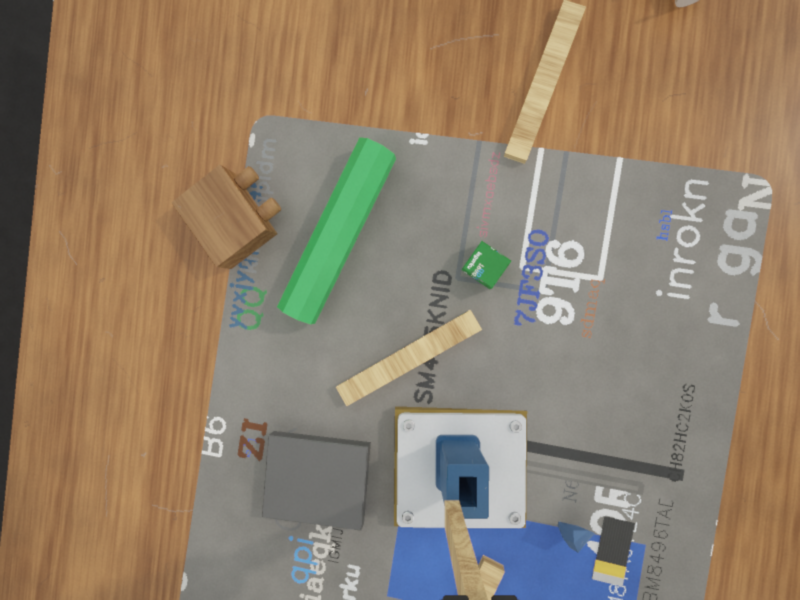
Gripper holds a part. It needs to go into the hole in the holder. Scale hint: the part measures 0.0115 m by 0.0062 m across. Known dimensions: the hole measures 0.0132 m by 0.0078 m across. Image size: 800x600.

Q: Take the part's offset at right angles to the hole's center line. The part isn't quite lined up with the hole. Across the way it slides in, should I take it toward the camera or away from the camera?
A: toward
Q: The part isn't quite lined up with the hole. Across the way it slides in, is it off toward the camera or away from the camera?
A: away
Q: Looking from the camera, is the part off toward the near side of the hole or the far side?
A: Far side
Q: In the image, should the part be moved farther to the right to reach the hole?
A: Yes
